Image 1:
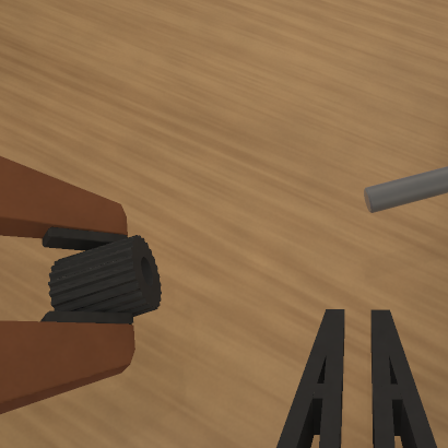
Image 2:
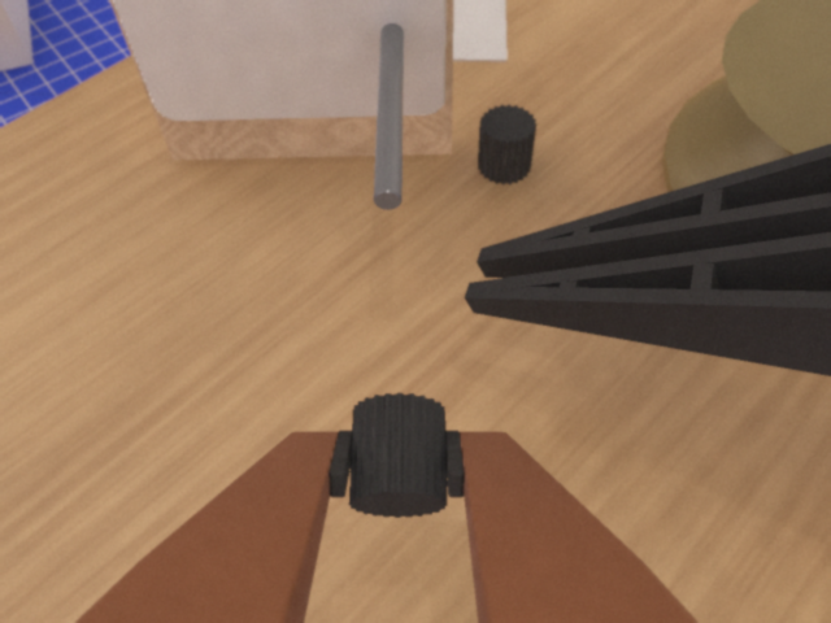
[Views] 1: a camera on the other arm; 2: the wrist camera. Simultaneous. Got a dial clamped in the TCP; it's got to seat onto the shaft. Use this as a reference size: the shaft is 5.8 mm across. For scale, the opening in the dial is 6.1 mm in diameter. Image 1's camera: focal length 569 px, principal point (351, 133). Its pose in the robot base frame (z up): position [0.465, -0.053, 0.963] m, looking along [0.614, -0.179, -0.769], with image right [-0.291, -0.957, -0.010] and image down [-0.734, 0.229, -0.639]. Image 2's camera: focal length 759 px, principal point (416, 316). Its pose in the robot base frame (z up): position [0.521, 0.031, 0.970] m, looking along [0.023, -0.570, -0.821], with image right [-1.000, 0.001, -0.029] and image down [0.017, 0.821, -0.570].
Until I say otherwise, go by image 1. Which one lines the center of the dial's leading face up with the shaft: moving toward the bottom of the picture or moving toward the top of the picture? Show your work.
Leading end at (147, 271), shaft at (367, 200)
Gap along the axis ≈ 47.3 mm
Pushed straight on, it lands at (371, 211)
Its miss has a component of 11.7 px toward the bottom of the picture
Scale that way ≈ 4.65 px/mm
Offset = 11.7 / 4.65 = 2.5 mm
Answer: Up
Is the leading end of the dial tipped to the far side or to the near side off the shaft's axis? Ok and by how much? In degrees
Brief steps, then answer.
If it were straight, the dial would be seen about 102° from end-on
It's seen about 107° from end-on
Its back end leans 107 - 102 = 5° to the far side, so its leading end points to the near side
Answer: Near side, 5°
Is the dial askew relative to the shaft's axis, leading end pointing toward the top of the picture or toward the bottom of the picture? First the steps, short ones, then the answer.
Leading end at (147, 271)
10 mm back along its center line: (97, 287)
If it were straight, that would be at (95, 285)
The difference has a component of 2.6 px toward the bottom of the picture
At about 5.11 px/mm, that's 2.6 / 5.11 = 0.5 mm
Its back end leans asin(0.5 / 10) = 3° that way, so its leading end points toward the top of the picture
Answer: Up
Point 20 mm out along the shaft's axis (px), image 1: (277, 224)
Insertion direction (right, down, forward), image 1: [0.96, -0.23, 0.18]
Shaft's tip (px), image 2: (387, 201)
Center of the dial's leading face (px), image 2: (399, 410)
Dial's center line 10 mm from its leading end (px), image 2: (398, 469)
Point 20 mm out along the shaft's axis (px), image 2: (385, 280)
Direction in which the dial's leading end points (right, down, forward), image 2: [0.00, -0.88, 0.48]
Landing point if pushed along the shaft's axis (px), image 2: (401, 201)
